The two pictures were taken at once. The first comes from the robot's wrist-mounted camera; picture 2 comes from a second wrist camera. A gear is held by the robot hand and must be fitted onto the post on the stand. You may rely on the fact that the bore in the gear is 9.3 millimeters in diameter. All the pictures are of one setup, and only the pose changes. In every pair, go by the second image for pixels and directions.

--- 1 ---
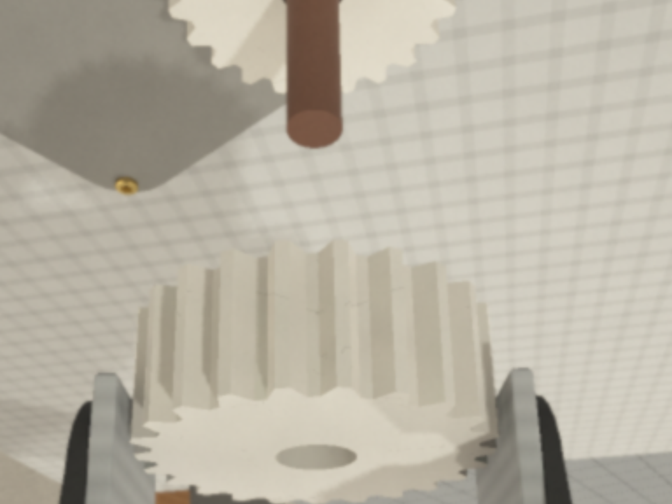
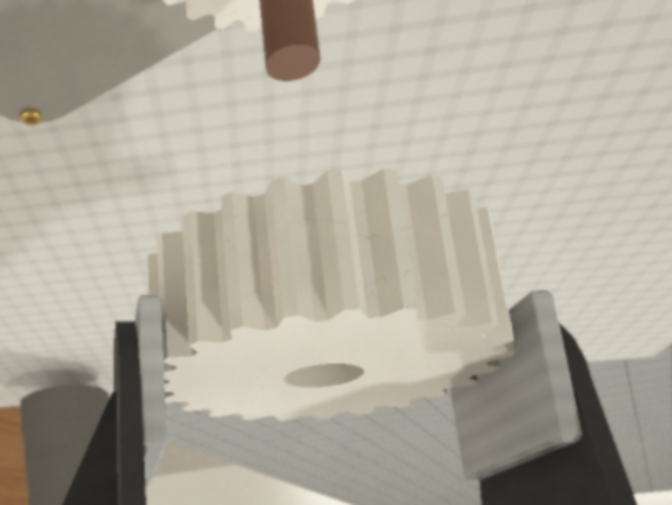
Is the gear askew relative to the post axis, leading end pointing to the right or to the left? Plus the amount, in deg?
0 degrees
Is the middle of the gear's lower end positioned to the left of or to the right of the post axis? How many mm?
0.5 mm left
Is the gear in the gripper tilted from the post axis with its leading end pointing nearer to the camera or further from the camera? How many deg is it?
0 degrees
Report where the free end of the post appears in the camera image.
[292, 63]

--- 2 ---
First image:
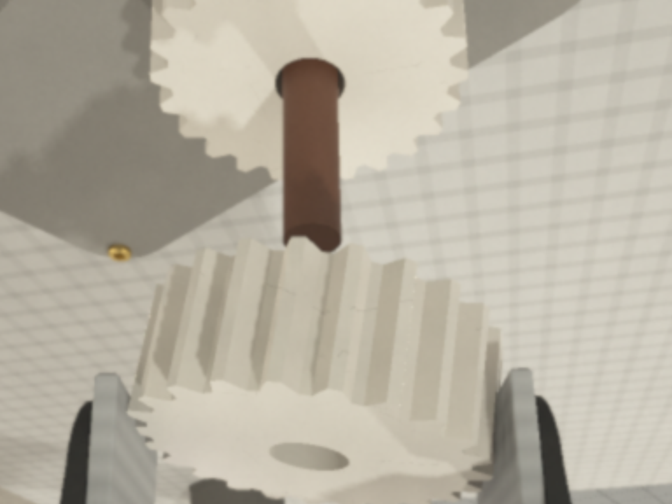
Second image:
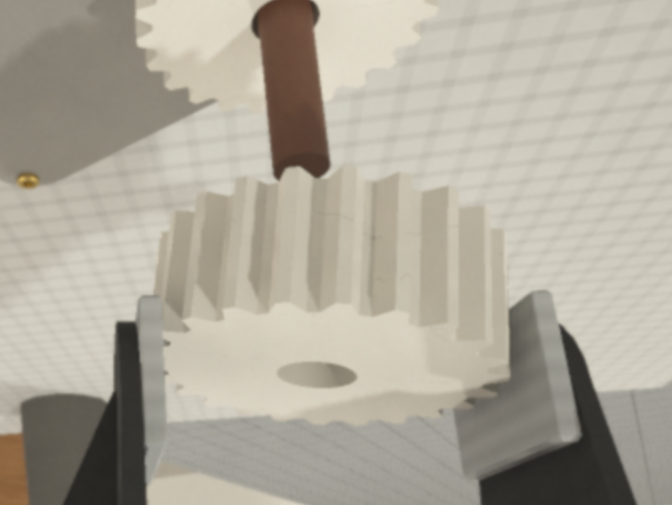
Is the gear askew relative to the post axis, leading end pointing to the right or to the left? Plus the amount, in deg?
9 degrees right
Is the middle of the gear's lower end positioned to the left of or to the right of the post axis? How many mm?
1.4 mm right
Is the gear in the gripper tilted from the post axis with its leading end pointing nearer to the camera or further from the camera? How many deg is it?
3 degrees further
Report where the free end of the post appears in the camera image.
[301, 169]
